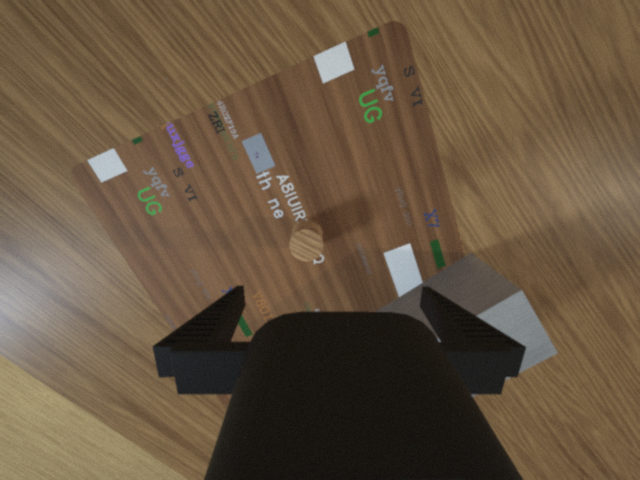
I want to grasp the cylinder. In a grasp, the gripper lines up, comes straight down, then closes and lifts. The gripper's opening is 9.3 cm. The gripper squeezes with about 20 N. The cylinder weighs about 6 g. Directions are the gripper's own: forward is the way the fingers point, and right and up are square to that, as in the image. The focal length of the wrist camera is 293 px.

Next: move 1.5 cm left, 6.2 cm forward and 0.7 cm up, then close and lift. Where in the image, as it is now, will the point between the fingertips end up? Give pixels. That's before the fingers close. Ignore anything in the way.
(308, 243)

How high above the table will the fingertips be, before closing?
1.0 cm

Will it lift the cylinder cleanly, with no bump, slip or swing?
Yes

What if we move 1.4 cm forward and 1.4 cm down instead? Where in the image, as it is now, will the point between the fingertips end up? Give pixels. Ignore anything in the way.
(331, 304)

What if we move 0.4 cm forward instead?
(332, 292)

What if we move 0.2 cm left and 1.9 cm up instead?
(330, 263)
